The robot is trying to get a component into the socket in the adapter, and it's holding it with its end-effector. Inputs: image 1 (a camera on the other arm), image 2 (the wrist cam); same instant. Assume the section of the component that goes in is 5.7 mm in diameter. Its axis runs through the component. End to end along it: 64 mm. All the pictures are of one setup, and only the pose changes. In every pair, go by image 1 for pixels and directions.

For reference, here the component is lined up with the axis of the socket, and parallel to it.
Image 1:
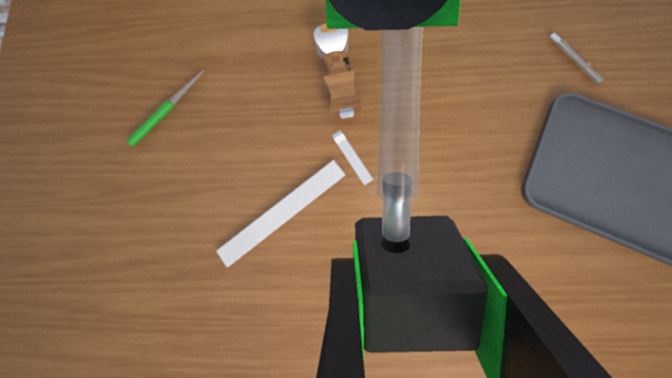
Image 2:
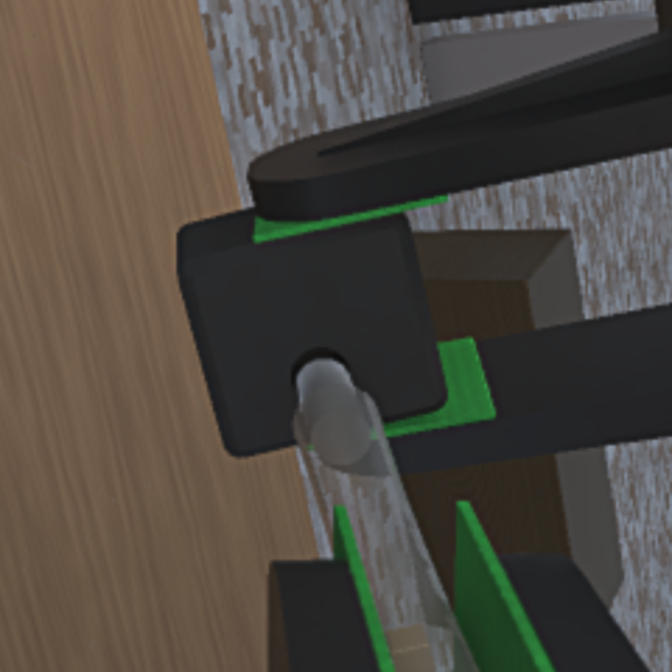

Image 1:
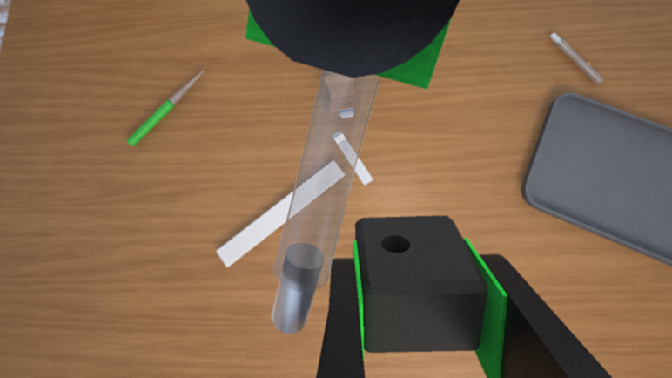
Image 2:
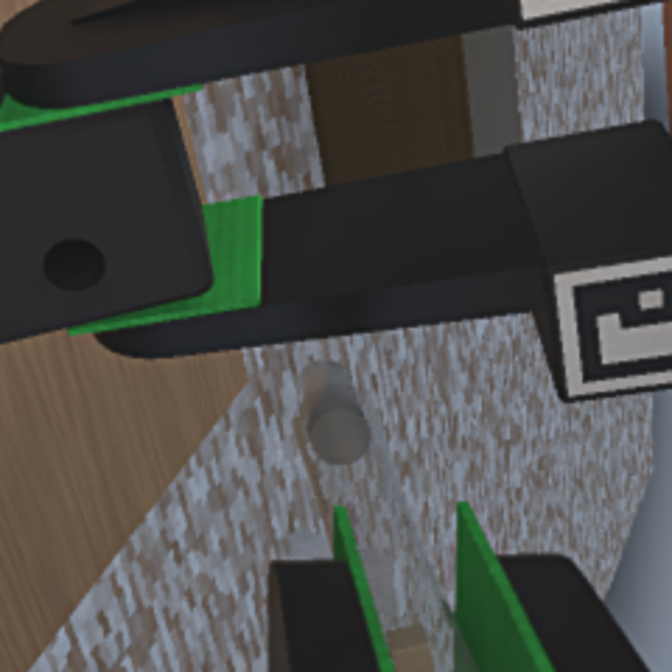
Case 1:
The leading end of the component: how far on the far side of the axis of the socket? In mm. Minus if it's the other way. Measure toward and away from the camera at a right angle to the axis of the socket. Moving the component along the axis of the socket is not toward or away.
-21.5

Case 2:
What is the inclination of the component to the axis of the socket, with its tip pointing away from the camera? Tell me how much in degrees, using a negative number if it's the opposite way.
1
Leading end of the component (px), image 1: [289, 319]
